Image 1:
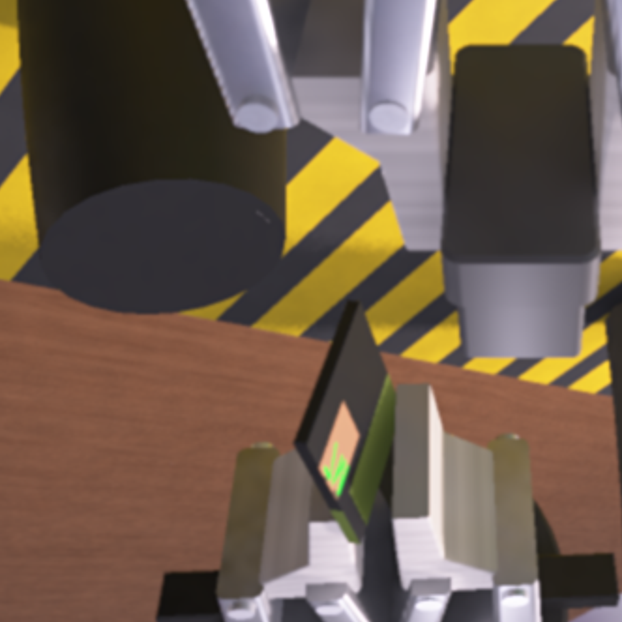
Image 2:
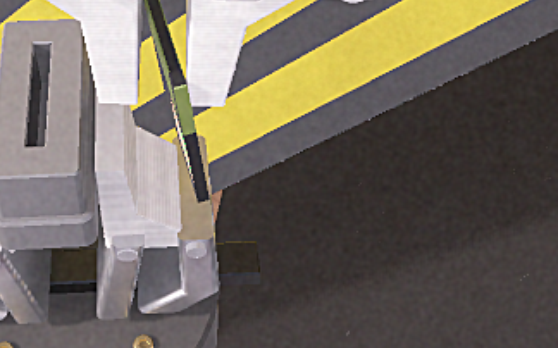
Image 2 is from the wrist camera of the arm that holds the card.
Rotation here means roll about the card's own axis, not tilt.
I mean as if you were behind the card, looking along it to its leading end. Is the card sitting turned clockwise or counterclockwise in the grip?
Counterclockwise

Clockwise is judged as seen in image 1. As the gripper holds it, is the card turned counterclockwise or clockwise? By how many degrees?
Clockwise, 15°

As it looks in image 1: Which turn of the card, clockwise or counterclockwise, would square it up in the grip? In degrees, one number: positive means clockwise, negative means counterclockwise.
-15

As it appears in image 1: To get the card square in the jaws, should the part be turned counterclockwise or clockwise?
Counterclockwise
